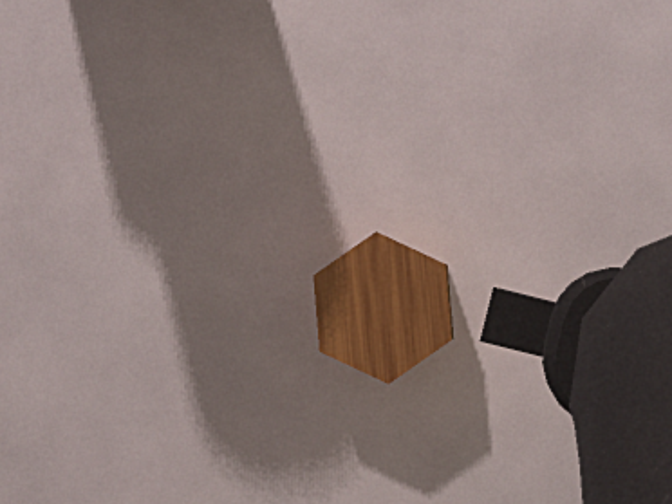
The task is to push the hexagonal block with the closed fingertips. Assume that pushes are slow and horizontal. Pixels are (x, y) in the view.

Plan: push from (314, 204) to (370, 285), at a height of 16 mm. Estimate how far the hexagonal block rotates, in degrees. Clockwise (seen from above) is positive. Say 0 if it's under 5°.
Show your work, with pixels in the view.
In the view, it goes mostly down.
The center of mass is at (384, 307).
The push's line passes through the center of mass.
Pushing down, through the center of mass, slides it with almost no turn.
Answer: 0
